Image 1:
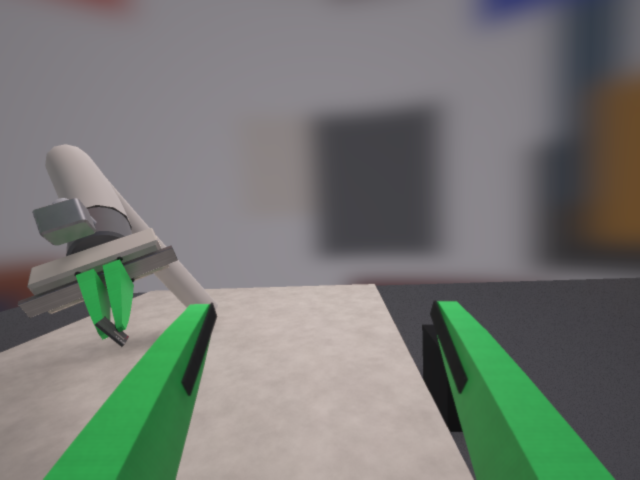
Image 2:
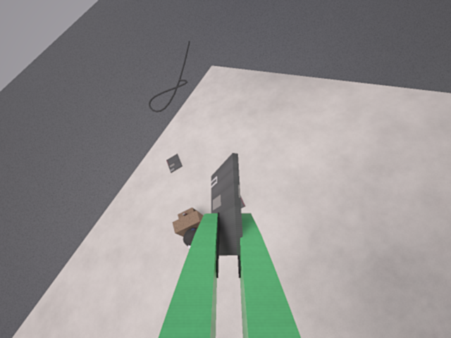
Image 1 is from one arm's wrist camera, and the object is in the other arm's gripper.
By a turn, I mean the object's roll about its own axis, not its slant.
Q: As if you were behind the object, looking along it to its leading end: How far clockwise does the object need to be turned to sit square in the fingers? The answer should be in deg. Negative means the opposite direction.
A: -21
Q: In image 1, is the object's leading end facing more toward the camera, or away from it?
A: Toward
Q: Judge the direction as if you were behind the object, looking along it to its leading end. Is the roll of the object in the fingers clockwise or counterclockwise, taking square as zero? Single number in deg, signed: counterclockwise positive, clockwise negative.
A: -21
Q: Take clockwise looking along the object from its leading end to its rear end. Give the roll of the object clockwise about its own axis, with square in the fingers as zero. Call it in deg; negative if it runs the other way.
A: -21
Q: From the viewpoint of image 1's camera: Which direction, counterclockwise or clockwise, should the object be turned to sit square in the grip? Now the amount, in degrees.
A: Clockwise, 21°
